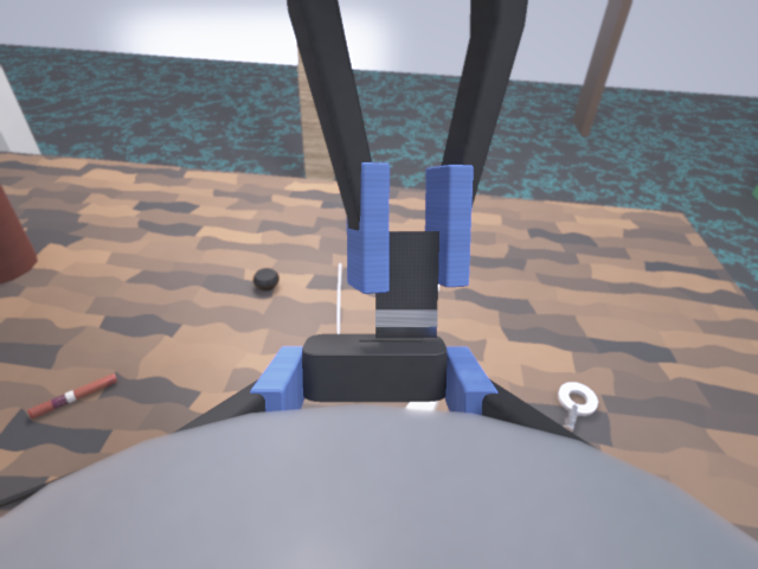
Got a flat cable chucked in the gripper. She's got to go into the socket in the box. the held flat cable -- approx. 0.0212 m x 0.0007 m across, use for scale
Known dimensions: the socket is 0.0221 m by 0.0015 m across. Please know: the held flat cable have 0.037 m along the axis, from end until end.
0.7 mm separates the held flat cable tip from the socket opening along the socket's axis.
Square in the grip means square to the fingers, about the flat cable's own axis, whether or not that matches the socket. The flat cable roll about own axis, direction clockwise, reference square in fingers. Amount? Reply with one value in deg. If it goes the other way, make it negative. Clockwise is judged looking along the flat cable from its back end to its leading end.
18.3
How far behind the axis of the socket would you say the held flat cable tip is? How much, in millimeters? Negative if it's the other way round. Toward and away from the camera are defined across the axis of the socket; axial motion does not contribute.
1.2
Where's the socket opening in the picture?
[391, 340]
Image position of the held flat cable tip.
[406, 338]
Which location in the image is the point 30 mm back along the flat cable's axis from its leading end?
[407, 251]
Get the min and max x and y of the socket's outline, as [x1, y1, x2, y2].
[359, 340, 424, 341]
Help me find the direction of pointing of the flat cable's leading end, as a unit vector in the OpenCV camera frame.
[0.00, 0.98, 0.18]
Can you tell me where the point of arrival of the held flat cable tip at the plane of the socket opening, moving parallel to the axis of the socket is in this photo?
[406, 340]
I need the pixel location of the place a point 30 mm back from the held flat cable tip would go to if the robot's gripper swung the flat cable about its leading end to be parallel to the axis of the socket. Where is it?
[407, 251]
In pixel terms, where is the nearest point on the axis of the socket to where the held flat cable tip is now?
[391, 338]
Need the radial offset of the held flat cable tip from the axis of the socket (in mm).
5.2 mm
